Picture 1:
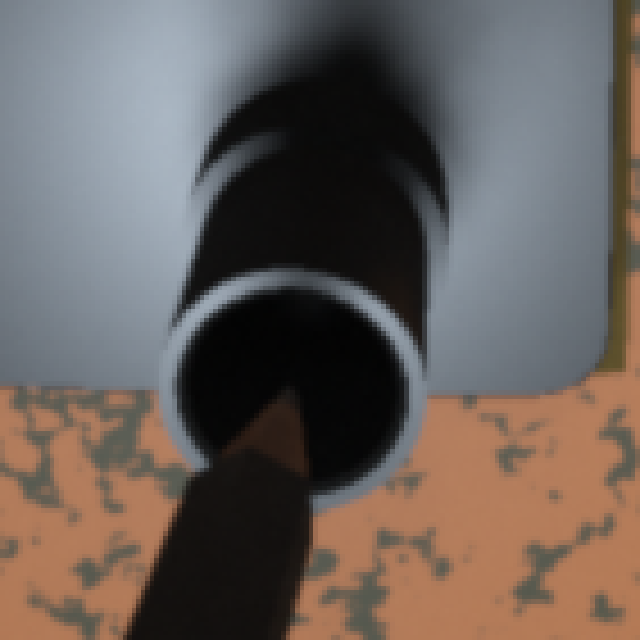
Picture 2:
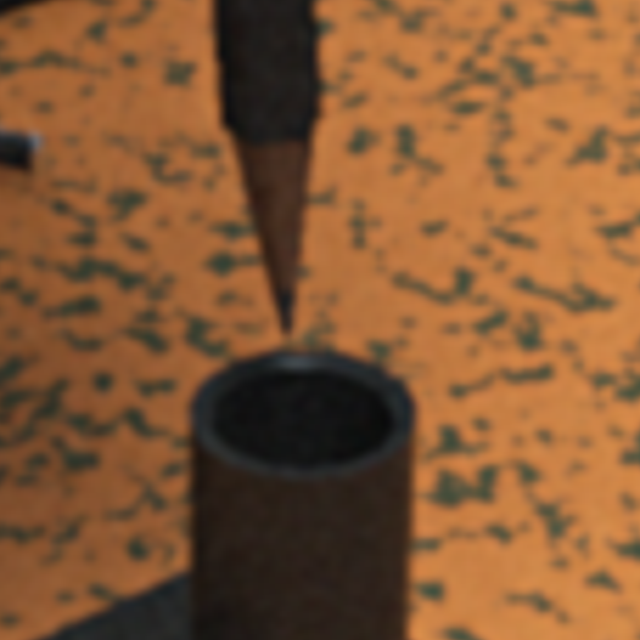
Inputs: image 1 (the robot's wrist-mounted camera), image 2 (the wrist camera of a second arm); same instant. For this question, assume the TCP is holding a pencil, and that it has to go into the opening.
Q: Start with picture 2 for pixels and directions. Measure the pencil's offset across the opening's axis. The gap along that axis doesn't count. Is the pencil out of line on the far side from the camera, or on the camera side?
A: On the far side from the camera, 2.5 mm.
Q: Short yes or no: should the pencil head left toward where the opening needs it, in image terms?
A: No
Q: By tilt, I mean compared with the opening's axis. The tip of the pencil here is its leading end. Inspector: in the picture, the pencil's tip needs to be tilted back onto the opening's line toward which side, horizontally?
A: Left
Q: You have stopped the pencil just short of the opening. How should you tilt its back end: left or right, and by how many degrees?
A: Right, 4°
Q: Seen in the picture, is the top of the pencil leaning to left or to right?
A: left
